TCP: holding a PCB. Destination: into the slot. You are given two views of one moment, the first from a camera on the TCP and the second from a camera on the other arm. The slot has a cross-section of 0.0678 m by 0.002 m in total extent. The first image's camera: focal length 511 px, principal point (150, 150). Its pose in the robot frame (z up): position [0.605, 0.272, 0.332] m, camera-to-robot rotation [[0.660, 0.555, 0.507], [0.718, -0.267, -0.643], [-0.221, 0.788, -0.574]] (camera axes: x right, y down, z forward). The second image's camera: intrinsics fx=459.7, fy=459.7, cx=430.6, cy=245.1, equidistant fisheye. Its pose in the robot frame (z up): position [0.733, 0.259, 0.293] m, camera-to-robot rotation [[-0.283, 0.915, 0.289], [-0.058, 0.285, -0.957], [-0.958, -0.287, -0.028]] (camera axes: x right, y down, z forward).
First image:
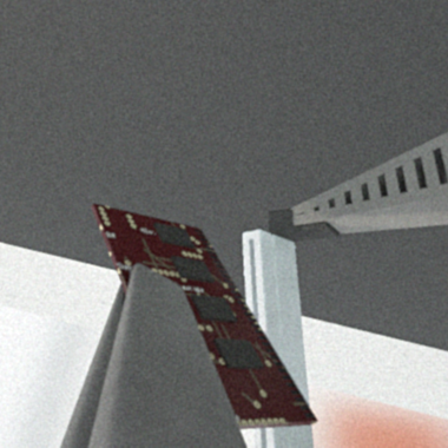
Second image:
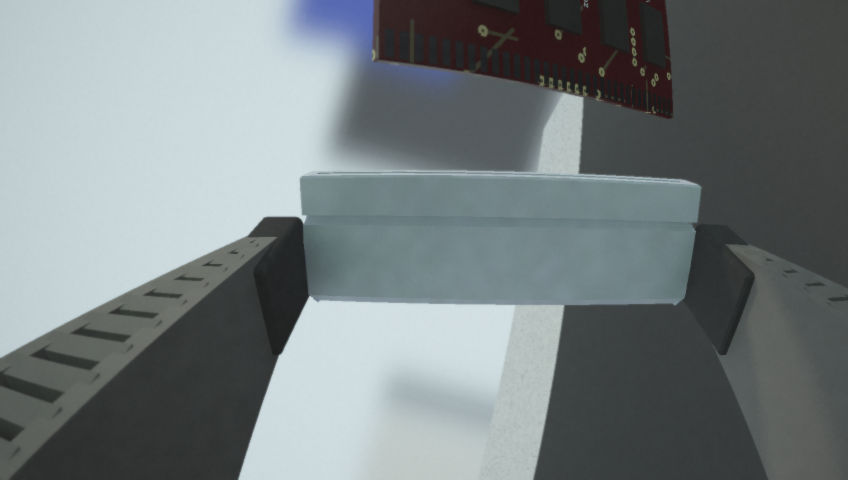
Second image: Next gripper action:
Swing the PCB's back end 2° right and 8° to the near side, pivoting on its leading end. Turn it 35° clockwise, as seen from its back end. Move the PCB 9.9 mm left and 5.1 mm to the far side. Then slide it straight in.
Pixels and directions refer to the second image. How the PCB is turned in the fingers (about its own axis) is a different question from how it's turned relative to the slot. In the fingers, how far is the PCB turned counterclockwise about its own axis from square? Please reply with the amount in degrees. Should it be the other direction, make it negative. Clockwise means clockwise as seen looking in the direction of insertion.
0
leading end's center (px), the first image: (248, 309)
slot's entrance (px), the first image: (257, 346)
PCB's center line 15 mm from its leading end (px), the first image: (210, 305)
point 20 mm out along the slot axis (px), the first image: (218, 342)
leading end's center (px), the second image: (570, 93)
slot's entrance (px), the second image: (508, 173)
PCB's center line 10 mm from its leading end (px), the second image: (567, 34)
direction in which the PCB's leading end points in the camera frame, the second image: [0.00, 0.99, 0.15]
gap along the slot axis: 14.2 mm
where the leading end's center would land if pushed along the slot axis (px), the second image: (566, 181)
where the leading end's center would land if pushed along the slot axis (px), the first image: (275, 314)
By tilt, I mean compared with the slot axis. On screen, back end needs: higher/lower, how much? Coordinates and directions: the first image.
Higher, 2°
